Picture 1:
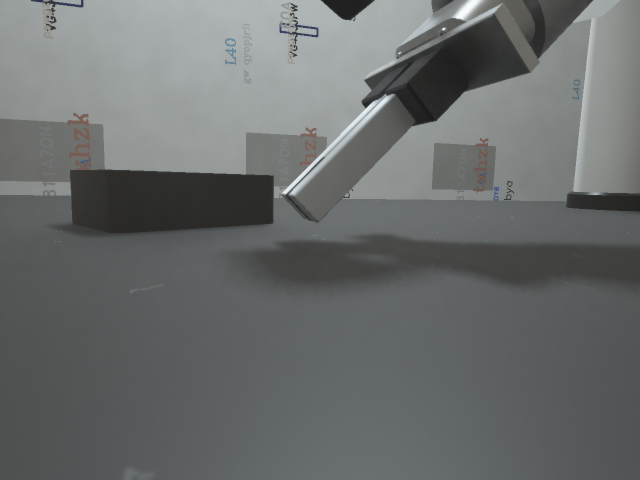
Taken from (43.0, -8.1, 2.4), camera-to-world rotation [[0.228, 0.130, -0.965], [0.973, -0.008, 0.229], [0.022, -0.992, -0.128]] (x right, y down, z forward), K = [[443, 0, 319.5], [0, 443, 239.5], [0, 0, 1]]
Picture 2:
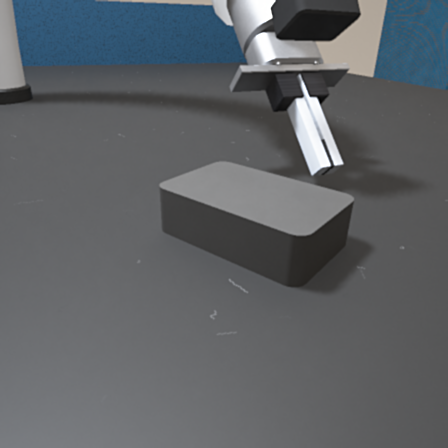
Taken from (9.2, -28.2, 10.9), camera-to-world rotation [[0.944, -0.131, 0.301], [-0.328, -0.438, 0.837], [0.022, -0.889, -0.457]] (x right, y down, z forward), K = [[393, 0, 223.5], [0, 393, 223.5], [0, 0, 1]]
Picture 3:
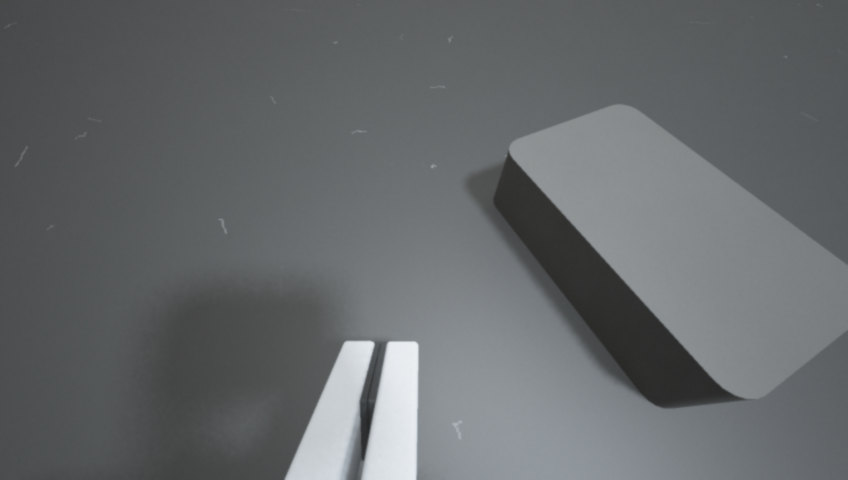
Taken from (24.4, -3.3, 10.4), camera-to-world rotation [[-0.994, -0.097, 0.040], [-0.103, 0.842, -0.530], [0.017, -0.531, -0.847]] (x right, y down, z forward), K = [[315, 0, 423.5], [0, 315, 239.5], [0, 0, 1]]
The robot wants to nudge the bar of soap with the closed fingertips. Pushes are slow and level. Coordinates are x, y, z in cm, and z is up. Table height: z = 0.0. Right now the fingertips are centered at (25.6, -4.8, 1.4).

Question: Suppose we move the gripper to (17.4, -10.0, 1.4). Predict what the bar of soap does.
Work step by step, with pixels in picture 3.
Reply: The push goes from (381, 365) to (641, 235).
In picture 3, it goes mostly right.
The center of mass is at (640, 233).
The push's line passes through the center of mass.
Pushing right, through the center of mass, slides it with almost no turn.
Answer: It slides along with almost no turn.
